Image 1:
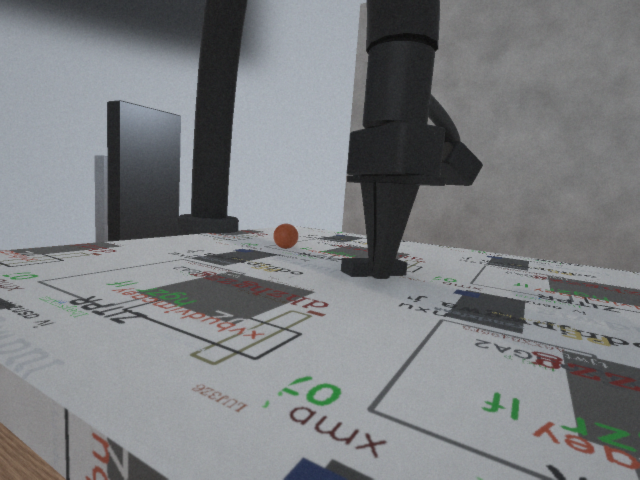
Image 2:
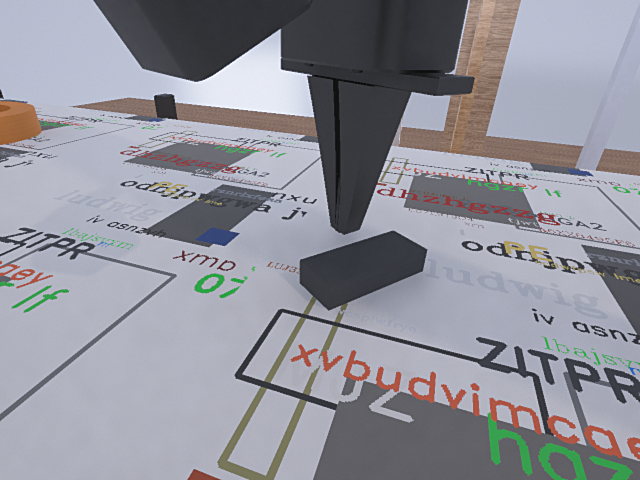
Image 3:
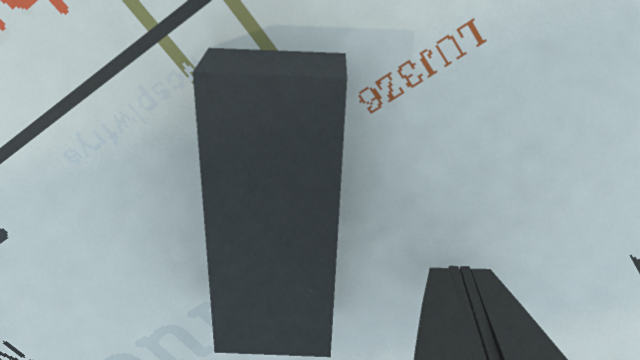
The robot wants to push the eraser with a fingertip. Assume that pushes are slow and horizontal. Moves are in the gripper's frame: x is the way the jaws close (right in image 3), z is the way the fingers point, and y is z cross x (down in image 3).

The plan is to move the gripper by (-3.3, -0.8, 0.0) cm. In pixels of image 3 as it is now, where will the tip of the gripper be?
(288, 251)

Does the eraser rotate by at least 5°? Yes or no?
Yes
